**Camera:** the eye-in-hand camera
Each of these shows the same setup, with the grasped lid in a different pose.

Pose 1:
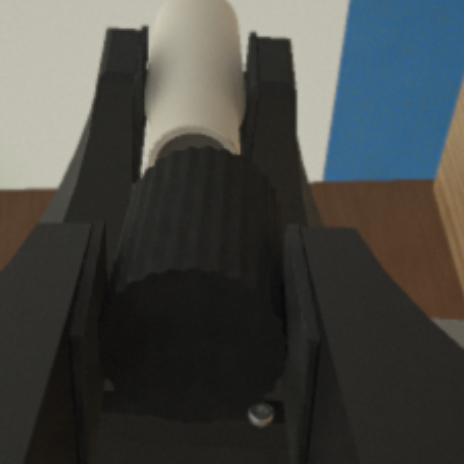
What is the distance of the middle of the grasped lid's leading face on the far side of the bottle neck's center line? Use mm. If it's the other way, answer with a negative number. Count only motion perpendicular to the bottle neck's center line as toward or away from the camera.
0
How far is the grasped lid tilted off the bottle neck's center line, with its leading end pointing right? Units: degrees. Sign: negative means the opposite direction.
3
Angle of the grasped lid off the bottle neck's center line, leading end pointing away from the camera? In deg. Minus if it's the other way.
1
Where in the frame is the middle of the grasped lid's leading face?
x=204, y=215
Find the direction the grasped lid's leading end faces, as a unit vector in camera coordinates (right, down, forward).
[0.08, -0.50, 0.86]
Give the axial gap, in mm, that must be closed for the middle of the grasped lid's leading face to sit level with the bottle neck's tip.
13 mm

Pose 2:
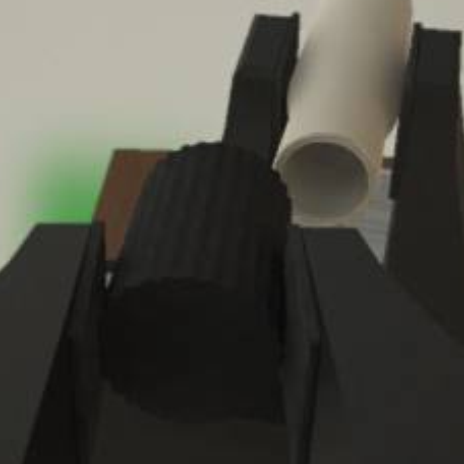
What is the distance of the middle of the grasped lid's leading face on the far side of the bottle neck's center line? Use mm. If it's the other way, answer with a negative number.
6
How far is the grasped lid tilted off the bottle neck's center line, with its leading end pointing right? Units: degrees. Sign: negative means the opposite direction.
-6
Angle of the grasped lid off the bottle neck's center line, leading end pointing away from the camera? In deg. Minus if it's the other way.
2
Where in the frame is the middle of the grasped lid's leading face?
x=215, y=209
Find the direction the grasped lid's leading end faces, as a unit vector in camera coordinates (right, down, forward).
[0.14, -0.55, 0.82]
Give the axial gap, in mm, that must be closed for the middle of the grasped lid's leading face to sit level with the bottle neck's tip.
5 mm

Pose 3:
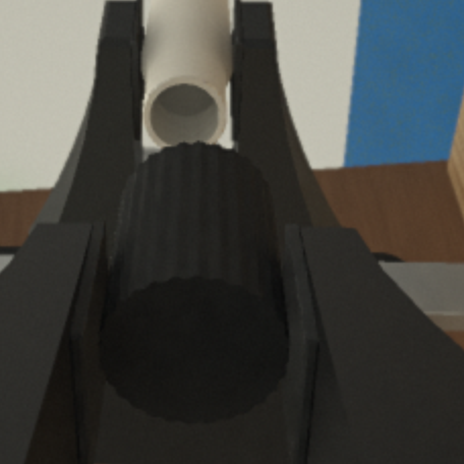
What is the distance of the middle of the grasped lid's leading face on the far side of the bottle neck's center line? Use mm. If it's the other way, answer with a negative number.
-1
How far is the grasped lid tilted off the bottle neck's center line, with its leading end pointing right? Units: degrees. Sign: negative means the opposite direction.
0
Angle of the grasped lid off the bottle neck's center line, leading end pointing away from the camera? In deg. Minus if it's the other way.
-2
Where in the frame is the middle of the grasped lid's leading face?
x=196, y=209
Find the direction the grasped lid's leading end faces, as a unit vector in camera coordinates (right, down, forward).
[0.03, -0.55, 0.84]
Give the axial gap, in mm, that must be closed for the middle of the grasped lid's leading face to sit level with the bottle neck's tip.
30 mm

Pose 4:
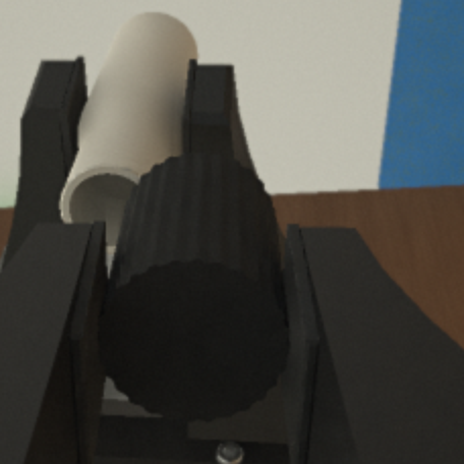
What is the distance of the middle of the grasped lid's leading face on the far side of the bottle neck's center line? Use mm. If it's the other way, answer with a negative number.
-3
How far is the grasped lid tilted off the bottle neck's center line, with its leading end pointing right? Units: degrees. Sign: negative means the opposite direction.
-1
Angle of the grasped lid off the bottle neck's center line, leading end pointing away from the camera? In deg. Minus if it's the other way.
4
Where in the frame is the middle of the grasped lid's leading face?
x=199, y=222
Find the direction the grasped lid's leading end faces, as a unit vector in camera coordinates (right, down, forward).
[0.05, -0.46, 0.89]
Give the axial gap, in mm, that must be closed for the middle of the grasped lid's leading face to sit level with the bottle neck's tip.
3 mm
